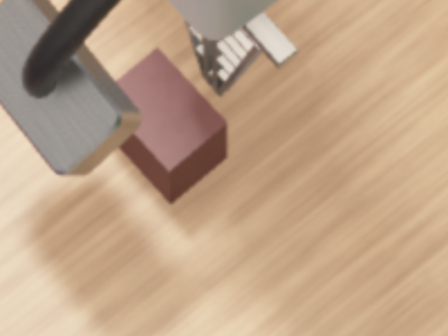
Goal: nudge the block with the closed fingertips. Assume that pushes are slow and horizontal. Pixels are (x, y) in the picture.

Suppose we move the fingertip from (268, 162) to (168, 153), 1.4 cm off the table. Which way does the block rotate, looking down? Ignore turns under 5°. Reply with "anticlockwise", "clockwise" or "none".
clockwise
